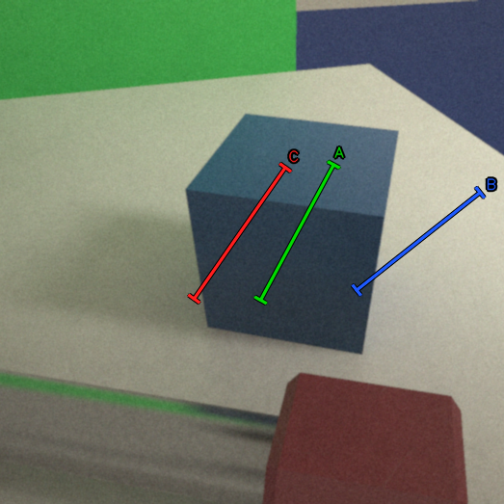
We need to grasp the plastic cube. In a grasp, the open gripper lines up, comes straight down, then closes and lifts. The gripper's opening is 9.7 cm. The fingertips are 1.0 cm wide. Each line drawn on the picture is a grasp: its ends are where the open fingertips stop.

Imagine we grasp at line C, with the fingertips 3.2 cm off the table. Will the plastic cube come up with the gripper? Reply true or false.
true
